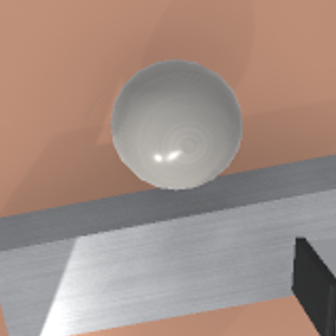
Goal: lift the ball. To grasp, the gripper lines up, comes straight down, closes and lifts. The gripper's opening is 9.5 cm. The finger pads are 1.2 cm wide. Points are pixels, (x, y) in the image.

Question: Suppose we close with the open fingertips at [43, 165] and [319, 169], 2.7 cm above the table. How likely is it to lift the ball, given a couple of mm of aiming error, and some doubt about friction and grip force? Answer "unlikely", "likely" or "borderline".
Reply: borderline
